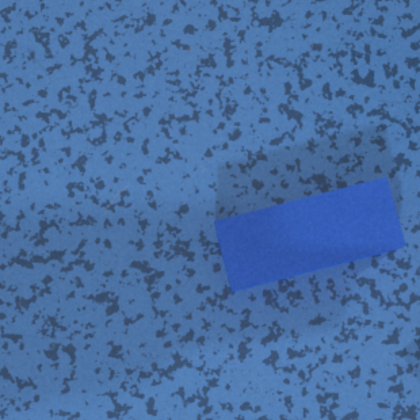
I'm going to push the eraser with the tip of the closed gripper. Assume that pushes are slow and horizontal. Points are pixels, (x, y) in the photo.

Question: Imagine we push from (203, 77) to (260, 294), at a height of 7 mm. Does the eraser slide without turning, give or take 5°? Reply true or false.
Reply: false
